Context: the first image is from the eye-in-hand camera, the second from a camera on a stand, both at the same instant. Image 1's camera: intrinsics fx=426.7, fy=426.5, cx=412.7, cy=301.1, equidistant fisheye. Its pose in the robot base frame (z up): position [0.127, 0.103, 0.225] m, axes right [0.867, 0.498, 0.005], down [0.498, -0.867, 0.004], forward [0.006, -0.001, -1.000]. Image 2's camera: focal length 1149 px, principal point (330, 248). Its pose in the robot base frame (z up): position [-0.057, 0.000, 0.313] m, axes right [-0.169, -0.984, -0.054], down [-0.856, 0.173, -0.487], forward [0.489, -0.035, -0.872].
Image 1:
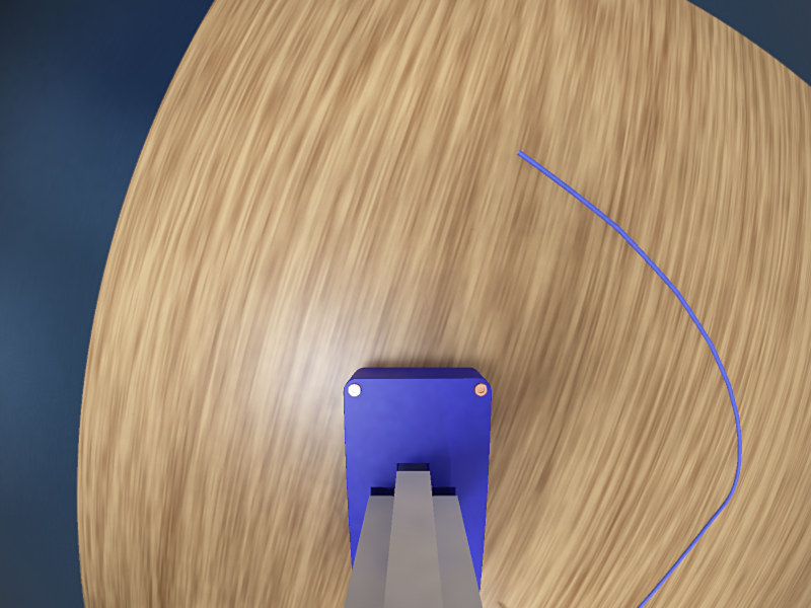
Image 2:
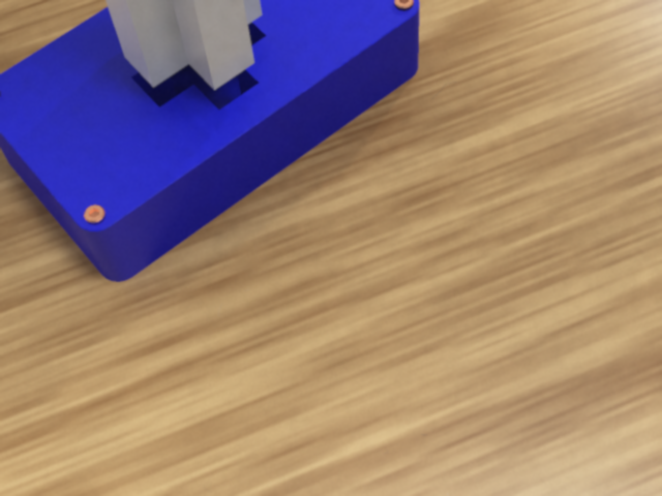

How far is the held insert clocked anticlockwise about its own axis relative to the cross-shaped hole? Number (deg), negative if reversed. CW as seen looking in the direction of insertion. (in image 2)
0.0
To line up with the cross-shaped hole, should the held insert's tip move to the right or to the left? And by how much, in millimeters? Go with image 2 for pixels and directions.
0.0 mm
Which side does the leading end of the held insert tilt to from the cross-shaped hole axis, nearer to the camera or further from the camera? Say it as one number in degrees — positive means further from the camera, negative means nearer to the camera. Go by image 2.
0.3
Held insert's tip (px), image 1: (413, 509)
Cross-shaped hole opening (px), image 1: (413, 501)
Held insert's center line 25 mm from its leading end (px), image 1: (413, 535)
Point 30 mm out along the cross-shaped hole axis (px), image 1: (413, 531)
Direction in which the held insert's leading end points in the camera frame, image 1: [0.00, 0.00, 1.00]
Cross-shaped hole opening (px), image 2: (199, 56)
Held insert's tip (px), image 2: (194, 38)
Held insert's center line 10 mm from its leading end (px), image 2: (189, 17)
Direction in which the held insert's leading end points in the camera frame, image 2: [0.05, 0.48, 0.87]
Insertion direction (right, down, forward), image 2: [0.05, 0.49, 0.87]
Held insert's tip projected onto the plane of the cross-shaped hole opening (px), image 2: (199, 56)
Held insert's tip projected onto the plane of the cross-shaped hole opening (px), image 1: (413, 501)
